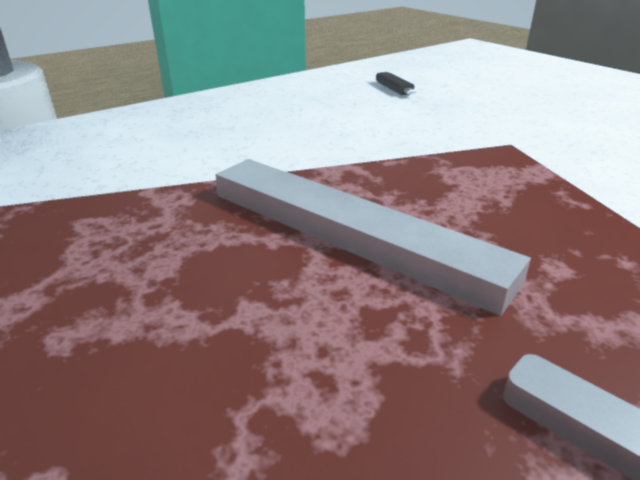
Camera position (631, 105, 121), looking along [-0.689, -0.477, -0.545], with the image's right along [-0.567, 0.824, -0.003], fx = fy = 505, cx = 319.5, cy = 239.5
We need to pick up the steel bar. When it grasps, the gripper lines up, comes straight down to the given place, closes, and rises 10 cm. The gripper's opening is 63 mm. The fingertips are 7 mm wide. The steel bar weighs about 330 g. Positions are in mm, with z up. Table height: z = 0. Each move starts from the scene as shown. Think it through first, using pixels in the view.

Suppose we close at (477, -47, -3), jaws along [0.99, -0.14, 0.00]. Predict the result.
Open fingertips: (188, 241) and (288, 192)
Their height above the table: -3 mm
Way in: a finger hits the table at (190, 240).
Answer: A finger hits the table on the way in.

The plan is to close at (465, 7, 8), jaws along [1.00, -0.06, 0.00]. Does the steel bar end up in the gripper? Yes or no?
Open fingertips: (305, 249) and (388, 191)
Their height above the table: 8 mm
Way in: clear.
The fingers overlap it by 5 mm from their tips.
Width at the pads: 22 mm
Once gripped, the pads press on it head-on.
Weight: about 330 g
Center of mass: (350, 222), 0 mm horizontally from the middle of where it's gripped
The pads can hold that.
Answer: Yes

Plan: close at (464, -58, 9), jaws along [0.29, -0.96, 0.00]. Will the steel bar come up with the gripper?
Open fingertips: (187, 169) and (301, 186)
Their height above the table: 9 mm
Way in: a finger hits the steel bar at (303, 178).
Answer: No.

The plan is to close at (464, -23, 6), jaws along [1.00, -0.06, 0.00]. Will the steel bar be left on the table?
Open fingertips: (250, 230) and (337, 179)
Their height above the table: 6 mm
Way in: clear.
The fingers overlap it by 6 mm from their tips.
Width at the pads: 22 mm
Once gripped, the pads press on it head-on.
Weight: about 330 g
Center of mass: (350, 222), 30 mm horizontally from the middle of where it's gripped
The pads can hold that.
Answer: No.

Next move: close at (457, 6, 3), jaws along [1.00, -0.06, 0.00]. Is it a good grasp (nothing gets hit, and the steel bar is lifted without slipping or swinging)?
Open fingertips: (313, 250) and (392, 194)
Their height above the table: 3 mm
Way in: clear.
The fingers overlap it by 10 mm from their tips.
Width at the pads: 23 mm
Once gripped, the pads press on it head-on.
Weight: about 330 g
Center of mass: (350, 222), 2 mm horizontally from the middle of where it's gripped
The pads can hold that.
Answer: Yes.

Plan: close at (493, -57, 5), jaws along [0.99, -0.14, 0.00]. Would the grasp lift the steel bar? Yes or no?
Open fingertips: (141, 236) and (252, 186)
Their height above the table: 5 mm
Way in: a finger hits the steel bar at (249, 172).
Answer: No

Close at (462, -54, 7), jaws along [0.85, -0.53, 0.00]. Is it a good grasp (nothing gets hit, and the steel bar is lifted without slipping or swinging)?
Open fingertips: (187, 195) and (308, 172)
Their height above the table: 7 mm
Way in: clear.
The fingers overlap it by 6 mm from their tips.
Width at the pads: 29 mm
Once gripped, the pads press on it about 25° from head-on.
Weight: about 330 g
Center of mass: (350, 222), 61 mm horizontally from the middle of where it's gripped
That's more twist than the pads can resist.
Answer: No.
